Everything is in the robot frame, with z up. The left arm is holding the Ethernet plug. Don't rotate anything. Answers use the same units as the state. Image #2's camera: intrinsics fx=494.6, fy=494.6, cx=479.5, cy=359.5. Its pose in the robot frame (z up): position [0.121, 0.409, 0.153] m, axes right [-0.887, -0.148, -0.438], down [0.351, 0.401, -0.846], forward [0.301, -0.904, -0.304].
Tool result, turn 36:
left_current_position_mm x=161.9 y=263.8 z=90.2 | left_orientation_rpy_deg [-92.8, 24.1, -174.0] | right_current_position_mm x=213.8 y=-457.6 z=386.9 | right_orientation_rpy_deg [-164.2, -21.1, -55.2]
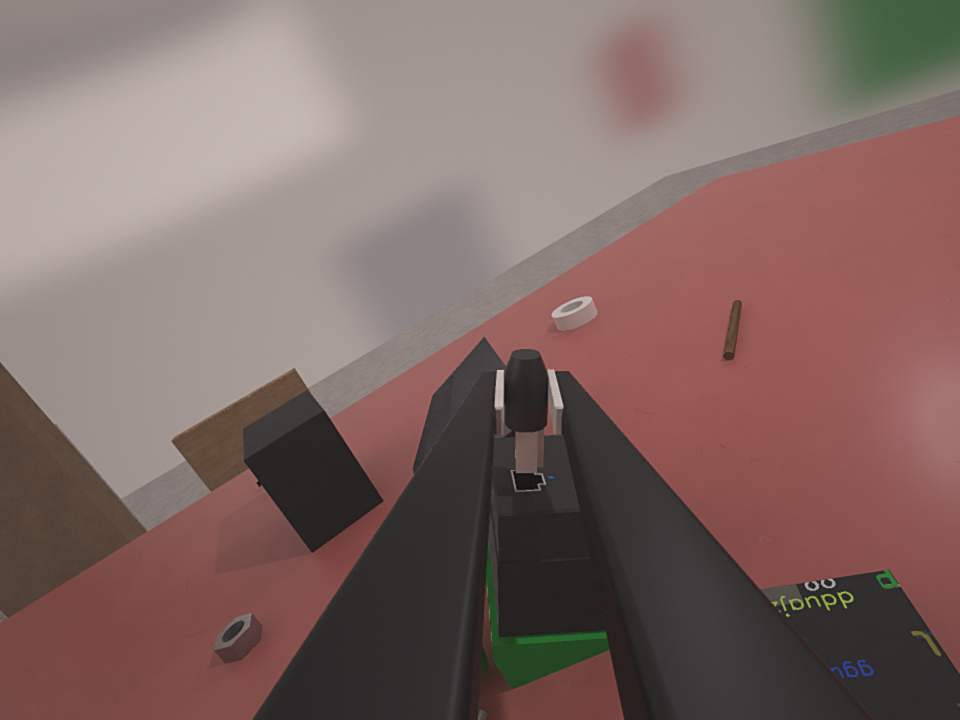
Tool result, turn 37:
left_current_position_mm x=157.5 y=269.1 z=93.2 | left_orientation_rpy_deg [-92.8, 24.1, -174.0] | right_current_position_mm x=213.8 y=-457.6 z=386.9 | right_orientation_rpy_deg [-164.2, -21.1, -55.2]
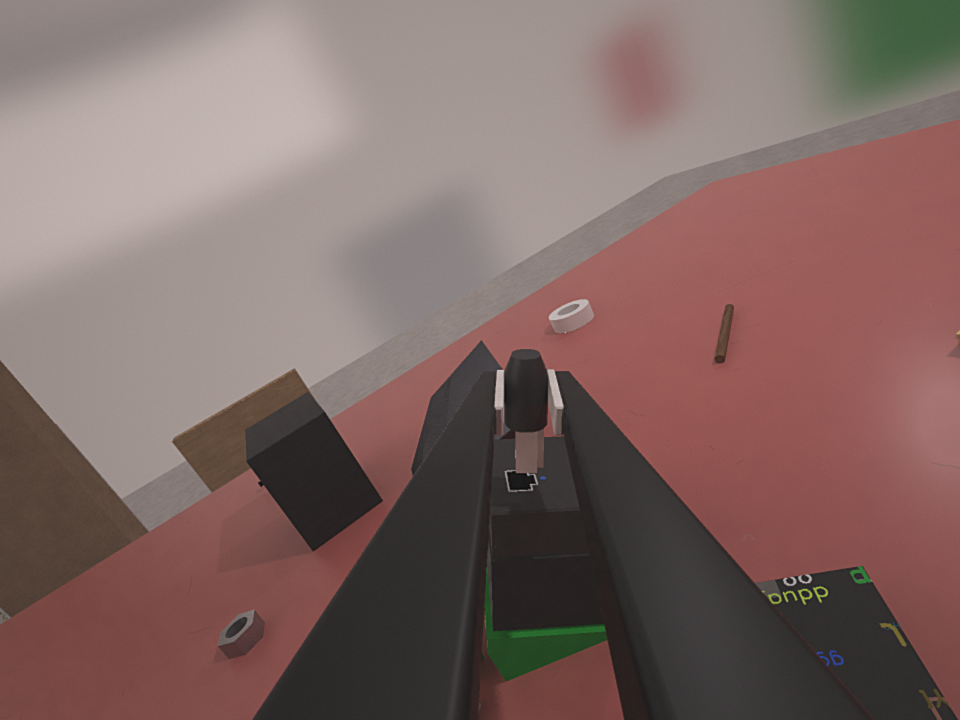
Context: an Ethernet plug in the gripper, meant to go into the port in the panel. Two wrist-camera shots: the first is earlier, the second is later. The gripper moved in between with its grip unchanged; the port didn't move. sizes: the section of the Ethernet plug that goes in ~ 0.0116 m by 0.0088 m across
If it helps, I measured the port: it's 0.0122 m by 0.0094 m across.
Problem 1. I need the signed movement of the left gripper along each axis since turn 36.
x=-4.4 y=5.3 z=3.0

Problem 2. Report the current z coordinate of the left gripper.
93.2 mm
